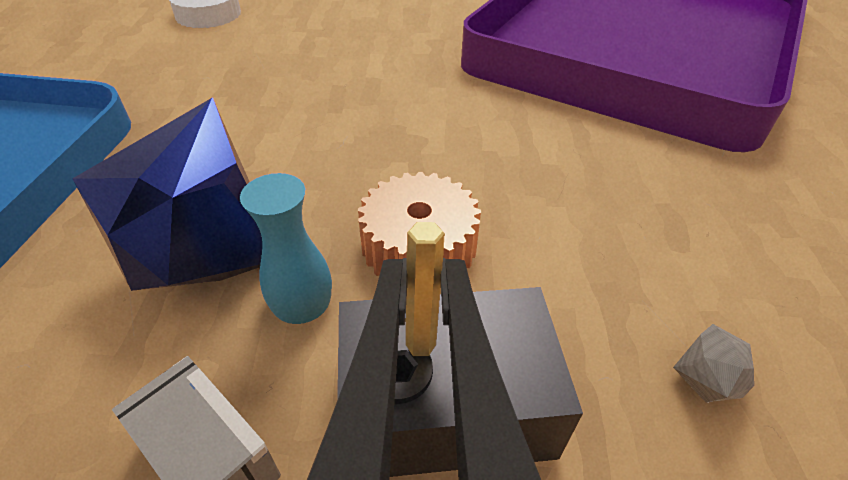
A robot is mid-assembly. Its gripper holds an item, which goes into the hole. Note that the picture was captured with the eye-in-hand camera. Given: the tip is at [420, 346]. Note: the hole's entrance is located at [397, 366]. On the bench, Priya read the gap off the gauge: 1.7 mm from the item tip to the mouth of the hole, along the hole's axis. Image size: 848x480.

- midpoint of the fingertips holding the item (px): [423, 265]
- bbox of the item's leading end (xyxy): [408, 336, 433, 355]
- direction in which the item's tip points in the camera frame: [-0.03, 0.76, 0.65]
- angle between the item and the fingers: 74 deg
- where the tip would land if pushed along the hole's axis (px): [420, 349]
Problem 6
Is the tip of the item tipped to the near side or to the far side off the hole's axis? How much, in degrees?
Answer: near side, 5 deg
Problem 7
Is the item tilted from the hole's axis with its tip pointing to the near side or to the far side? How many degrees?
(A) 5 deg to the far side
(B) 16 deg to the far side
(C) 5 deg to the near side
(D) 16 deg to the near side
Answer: C
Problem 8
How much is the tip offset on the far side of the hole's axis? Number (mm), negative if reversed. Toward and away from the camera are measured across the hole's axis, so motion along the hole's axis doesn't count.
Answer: 5.0
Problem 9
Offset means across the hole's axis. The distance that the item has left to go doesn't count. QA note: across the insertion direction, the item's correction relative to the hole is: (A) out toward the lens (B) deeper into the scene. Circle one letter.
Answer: A
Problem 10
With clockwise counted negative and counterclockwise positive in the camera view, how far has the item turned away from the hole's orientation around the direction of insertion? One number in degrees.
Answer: -6°
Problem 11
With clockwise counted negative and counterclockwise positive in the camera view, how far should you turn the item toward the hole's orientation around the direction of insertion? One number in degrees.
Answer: +6°
